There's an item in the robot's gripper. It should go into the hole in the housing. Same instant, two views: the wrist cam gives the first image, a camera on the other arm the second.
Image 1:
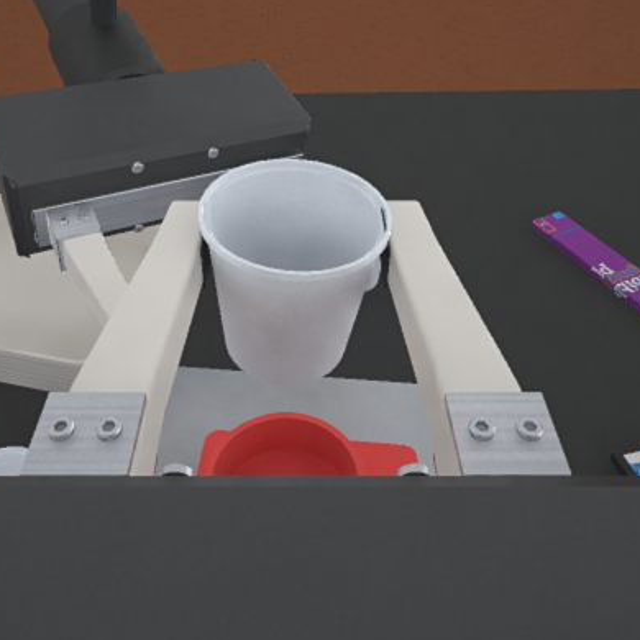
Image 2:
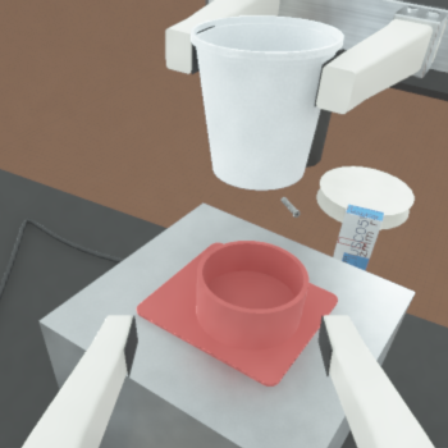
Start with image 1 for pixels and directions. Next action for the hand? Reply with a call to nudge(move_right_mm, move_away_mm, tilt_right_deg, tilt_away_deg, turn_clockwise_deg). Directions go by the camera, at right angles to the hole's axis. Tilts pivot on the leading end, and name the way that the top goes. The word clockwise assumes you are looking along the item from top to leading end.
nudge(-0.8, -7.9, -4, 0, 0)
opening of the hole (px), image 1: (284, 479)
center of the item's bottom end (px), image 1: (285, 337)
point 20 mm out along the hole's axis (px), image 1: (284, 441)
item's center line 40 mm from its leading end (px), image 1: (294, 225)
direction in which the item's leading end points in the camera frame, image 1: [-0.06, 0.82, 0.57]
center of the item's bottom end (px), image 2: (258, 168)
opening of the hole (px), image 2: (253, 273)
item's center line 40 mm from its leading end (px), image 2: (265, 49)
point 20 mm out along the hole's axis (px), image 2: (257, 238)
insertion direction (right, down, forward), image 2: [-0.07, 0.71, 0.70]
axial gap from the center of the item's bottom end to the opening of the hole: 56.8 mm
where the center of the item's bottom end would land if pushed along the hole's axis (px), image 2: (244, 282)
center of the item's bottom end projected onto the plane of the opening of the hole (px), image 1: (287, 458)
